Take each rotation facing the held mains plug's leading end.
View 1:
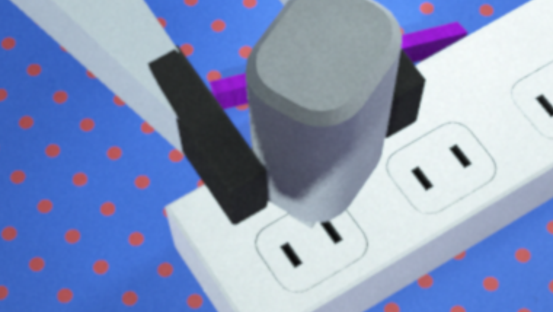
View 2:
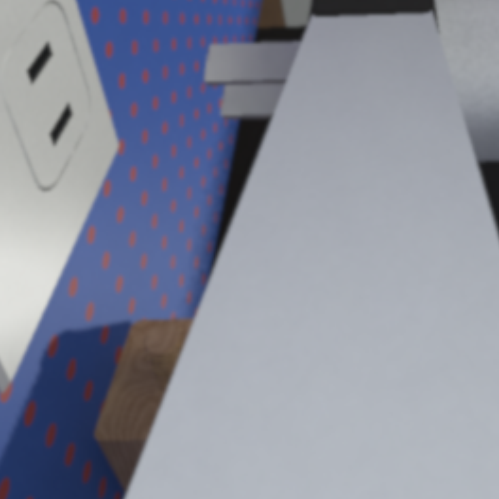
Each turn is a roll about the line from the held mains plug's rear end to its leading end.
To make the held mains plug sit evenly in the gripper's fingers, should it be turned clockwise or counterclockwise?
Counterclockwise
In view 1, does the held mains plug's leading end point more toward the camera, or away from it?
Away
